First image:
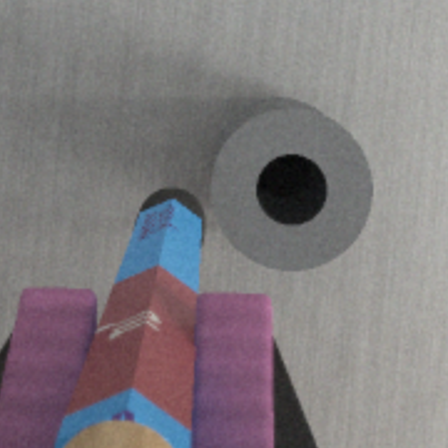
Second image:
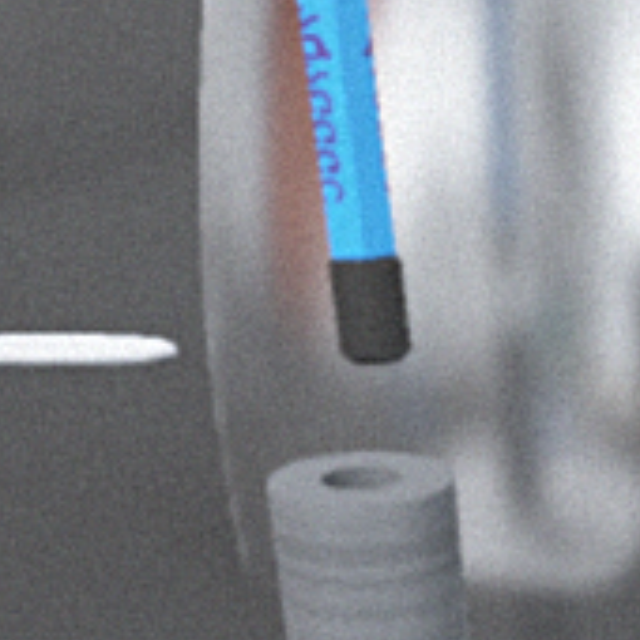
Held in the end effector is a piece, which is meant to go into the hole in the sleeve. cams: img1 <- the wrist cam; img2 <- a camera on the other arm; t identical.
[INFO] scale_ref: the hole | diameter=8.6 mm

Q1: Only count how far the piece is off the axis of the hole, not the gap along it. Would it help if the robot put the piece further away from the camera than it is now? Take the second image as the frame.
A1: No
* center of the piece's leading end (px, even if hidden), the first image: (171, 220)
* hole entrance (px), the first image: (291, 189)
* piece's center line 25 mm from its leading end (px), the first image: (164, 255)
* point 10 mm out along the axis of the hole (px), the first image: (295, 198)
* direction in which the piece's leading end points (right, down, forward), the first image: [-0.01, 0.00, 1.00]
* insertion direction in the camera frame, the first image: [0.00, 0.02, 1.00]
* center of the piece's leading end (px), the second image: (377, 359)
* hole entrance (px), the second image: (361, 478)
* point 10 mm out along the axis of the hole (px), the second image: (350, 379)
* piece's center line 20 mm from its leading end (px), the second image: (351, 155)
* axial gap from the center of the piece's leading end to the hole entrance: 8.6 mm
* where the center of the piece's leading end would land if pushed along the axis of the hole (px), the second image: (385, 440)
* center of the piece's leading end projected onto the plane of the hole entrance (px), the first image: (174, 211)

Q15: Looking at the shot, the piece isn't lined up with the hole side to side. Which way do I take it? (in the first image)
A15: Right

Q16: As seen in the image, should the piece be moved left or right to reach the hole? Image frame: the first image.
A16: Right
